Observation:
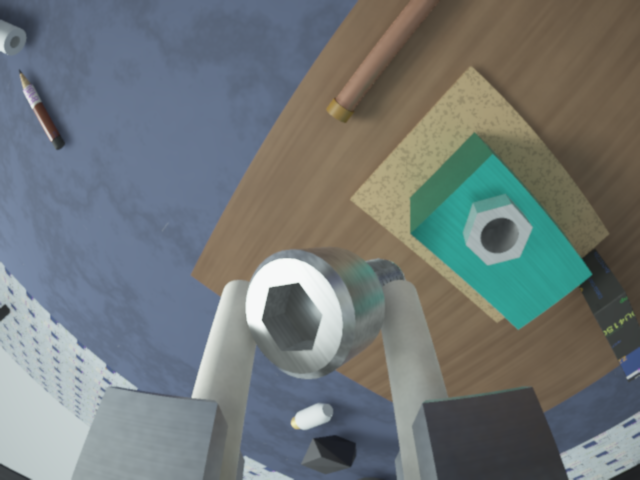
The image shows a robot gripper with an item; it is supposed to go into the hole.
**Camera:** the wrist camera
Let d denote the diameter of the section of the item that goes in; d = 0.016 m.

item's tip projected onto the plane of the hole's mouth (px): (389, 221)
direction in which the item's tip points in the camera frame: [0.52, -0.02, 0.85]
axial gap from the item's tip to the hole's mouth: 40 mm
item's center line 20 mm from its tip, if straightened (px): (374, 333)
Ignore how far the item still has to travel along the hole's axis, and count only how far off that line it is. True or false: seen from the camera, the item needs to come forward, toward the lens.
False
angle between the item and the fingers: 43°
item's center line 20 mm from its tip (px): (351, 296)
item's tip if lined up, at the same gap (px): (525, 301)
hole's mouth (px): (499, 236)
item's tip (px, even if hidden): (381, 284)
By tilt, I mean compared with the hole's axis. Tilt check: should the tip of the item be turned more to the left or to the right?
left
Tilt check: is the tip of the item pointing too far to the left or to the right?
right
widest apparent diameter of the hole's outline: 40 px
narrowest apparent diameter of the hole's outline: 34 px
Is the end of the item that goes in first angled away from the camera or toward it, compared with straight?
away
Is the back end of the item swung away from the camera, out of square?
No
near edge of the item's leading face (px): (380, 260)
